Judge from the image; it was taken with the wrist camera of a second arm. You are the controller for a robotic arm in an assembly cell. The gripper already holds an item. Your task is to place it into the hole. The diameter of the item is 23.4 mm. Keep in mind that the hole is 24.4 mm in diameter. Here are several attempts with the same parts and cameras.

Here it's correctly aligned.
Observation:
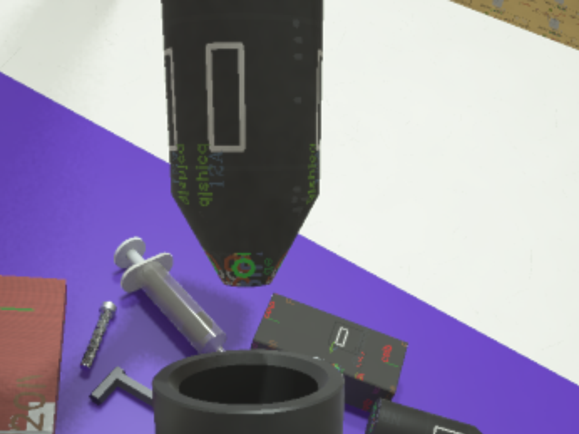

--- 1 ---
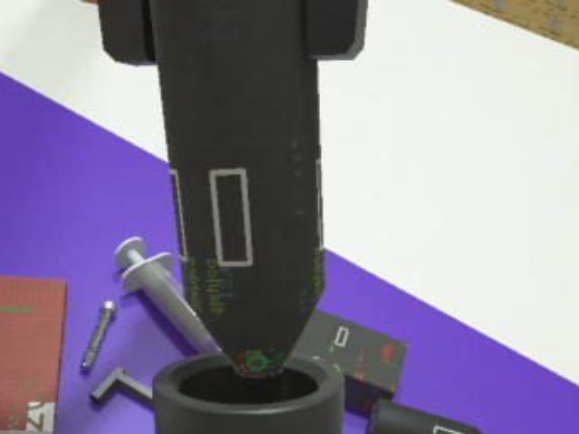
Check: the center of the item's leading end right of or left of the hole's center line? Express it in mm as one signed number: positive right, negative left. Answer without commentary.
2.1

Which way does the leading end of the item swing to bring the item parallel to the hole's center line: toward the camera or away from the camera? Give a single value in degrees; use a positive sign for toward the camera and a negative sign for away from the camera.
2
